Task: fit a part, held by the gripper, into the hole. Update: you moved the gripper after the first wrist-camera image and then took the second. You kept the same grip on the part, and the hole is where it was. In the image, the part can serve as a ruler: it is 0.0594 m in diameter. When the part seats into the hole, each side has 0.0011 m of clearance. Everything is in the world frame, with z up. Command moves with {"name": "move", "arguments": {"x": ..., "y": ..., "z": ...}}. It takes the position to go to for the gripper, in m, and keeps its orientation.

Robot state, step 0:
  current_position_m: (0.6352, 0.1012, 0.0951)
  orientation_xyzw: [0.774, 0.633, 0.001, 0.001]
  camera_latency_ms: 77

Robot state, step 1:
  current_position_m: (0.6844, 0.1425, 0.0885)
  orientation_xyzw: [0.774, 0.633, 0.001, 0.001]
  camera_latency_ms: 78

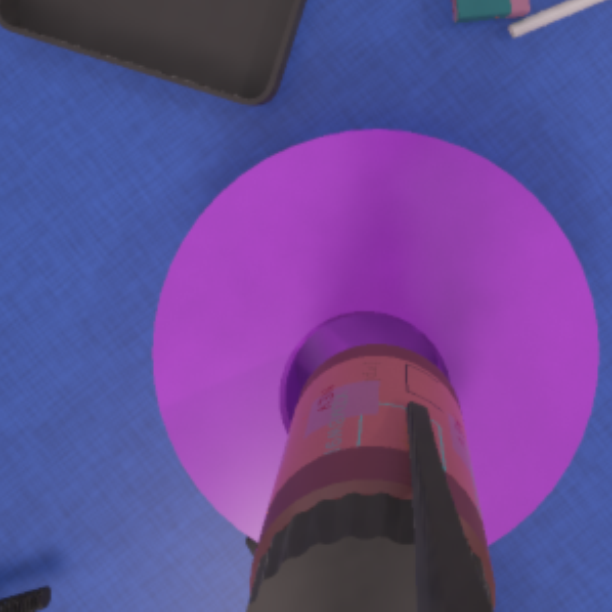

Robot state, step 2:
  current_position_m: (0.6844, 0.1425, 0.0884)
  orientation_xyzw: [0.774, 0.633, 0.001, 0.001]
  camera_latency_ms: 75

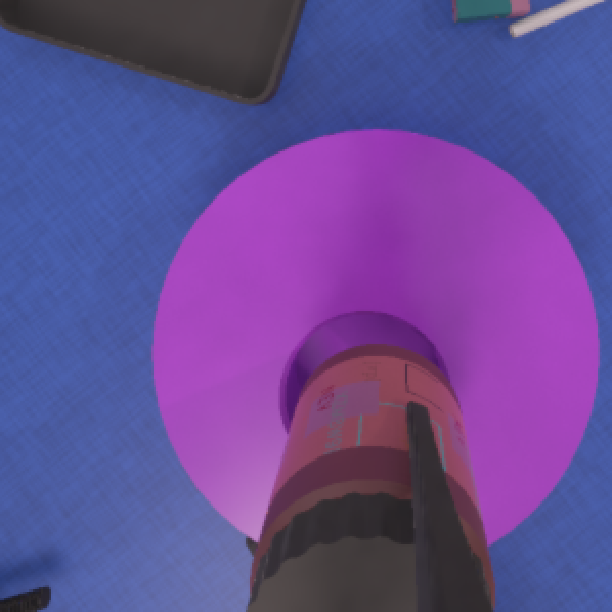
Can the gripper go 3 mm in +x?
{"name": "move", "arguments": {"x": 0.6874, "y": 0.1425, "z": 0.0884}}

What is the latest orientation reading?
[0.774, 0.633, 0.001, 0.001]
